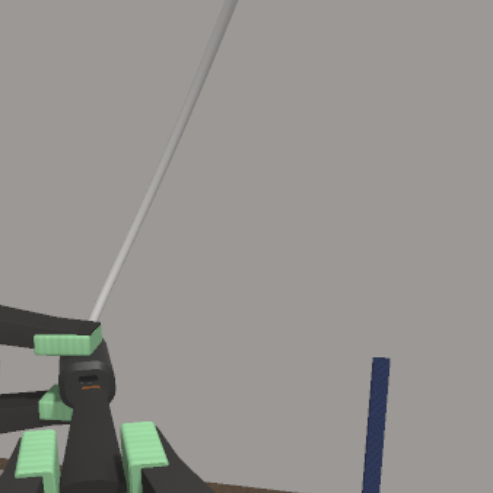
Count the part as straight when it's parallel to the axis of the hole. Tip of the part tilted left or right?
Right
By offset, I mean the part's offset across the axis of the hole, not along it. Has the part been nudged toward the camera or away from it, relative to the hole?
Toward it
